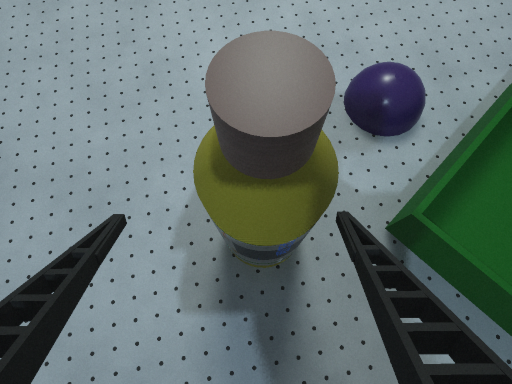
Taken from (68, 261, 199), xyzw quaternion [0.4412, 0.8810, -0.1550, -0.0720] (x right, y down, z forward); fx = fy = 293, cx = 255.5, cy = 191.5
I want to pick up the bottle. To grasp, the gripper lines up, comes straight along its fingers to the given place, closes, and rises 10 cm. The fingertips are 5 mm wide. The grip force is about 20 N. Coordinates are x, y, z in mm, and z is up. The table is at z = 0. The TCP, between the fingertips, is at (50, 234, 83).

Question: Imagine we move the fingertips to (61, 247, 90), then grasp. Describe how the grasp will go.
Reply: The fingers miss it, and close on air.
